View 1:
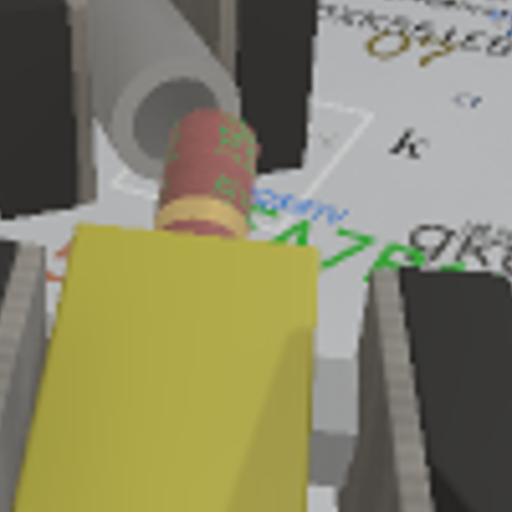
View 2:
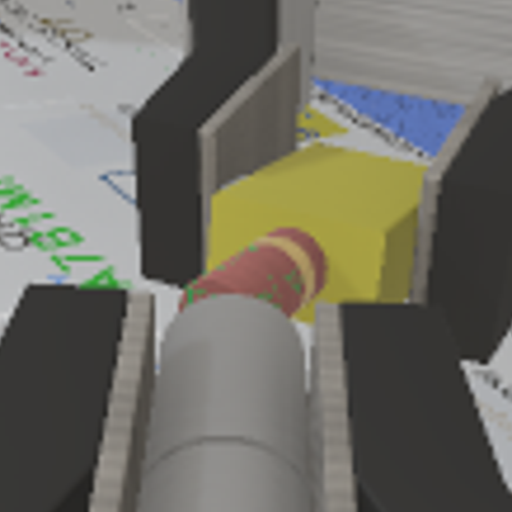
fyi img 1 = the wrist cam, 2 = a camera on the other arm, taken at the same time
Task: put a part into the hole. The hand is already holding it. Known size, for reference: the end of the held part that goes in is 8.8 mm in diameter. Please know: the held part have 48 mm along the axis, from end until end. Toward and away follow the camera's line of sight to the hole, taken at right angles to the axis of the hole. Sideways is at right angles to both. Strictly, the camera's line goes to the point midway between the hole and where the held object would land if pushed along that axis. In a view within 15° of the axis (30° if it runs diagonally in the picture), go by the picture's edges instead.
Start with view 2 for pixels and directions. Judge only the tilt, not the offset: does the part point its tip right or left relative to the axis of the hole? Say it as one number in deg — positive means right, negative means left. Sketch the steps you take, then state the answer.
Tip at (215, 321)
30 mm back along its center line: (327, 239)
If it were straight, that would be at (225, 180)
The difference has a component of 105.1 px right
At about 8.33 px/mm, that's 105.1 / 8.33 = 12.6 mm
Its back end leans asin(12.6 / 30) = 25° that way, so its tip points left
Answer: -25
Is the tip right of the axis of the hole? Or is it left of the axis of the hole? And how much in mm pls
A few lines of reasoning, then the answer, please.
Tip at (215, 321), hole at (232, 356)
Gap along the axis ≈ 5.5 mm
Pushed straight in, it lands at (212, 354)
Its miss has a component of 19.4 px left
Scale that way ≈ 10.56 px/mm
Offset = 19.4 / 10.56 = 1.8 mm
Answer: 1.8 mm left
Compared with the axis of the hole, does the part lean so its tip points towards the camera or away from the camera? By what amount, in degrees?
11 degrees towards
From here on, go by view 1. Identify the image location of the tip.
(212, 143)
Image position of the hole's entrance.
(176, 121)
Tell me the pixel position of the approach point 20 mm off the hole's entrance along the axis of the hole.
(250, 227)
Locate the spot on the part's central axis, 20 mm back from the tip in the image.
(192, 294)
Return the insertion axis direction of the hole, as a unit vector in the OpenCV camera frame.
[-0.34, -0.64, 0.69]
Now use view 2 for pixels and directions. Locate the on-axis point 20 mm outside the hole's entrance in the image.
(237, 248)
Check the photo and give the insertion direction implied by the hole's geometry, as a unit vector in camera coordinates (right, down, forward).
[-0.02, 0.63, -0.78]
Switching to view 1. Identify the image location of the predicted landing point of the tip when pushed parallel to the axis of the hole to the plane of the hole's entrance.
(193, 117)
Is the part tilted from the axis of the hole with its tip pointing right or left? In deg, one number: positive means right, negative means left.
+27
